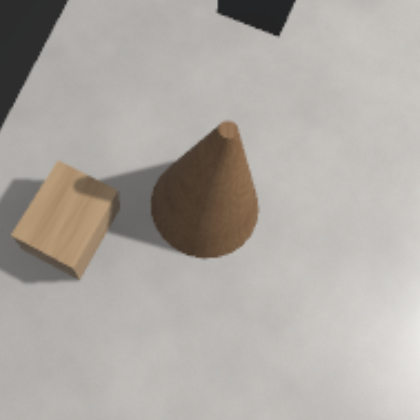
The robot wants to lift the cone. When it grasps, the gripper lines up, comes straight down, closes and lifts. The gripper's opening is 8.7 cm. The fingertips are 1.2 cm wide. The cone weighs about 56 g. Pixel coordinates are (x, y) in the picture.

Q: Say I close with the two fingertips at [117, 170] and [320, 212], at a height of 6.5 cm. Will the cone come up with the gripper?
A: No
